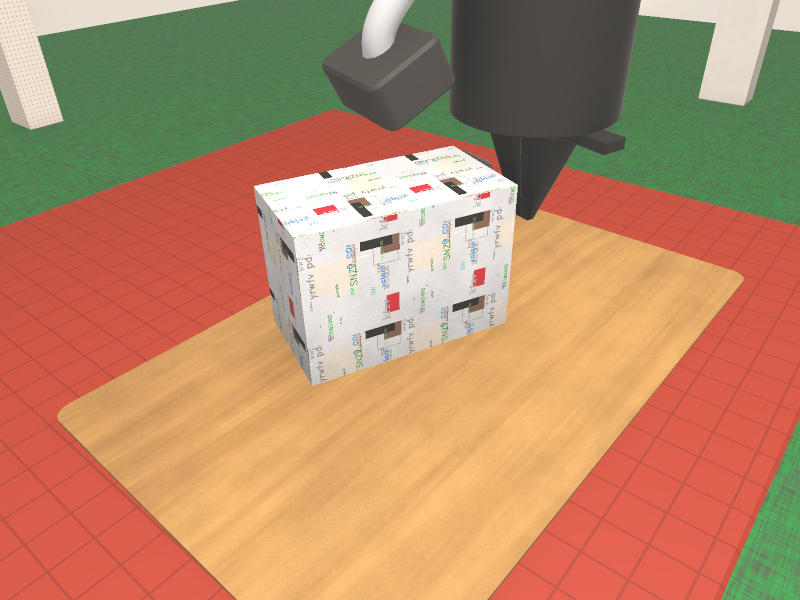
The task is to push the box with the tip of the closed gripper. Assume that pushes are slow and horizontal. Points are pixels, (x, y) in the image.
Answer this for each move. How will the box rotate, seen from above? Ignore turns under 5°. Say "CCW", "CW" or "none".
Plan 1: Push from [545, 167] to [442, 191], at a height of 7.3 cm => none
